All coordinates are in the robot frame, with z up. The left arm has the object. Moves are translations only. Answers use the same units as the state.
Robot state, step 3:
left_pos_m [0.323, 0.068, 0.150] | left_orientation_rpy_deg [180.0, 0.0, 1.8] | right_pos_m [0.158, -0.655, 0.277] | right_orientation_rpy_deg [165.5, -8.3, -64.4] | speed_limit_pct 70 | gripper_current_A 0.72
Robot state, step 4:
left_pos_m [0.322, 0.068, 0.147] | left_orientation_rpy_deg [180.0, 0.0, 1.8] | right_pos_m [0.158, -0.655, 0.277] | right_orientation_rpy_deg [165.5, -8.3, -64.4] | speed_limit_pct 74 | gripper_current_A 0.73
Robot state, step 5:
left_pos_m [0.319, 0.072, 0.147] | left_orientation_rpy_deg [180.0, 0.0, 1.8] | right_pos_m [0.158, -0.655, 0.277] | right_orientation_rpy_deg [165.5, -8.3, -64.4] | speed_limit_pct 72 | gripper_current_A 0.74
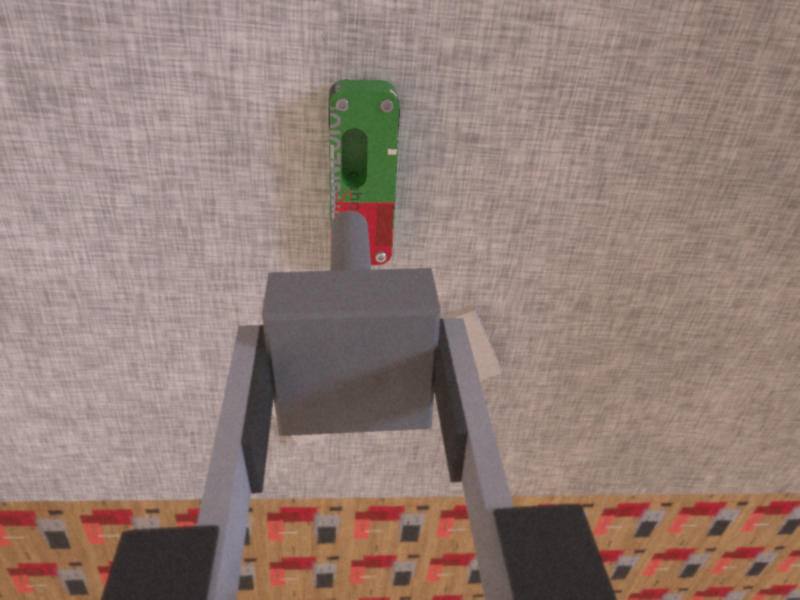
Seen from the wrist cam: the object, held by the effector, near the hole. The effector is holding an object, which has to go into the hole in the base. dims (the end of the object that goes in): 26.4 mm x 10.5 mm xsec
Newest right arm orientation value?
[165.5, -8.3, -64.4]

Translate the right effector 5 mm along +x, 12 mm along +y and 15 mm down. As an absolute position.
[0.163, -0.643, 0.262]
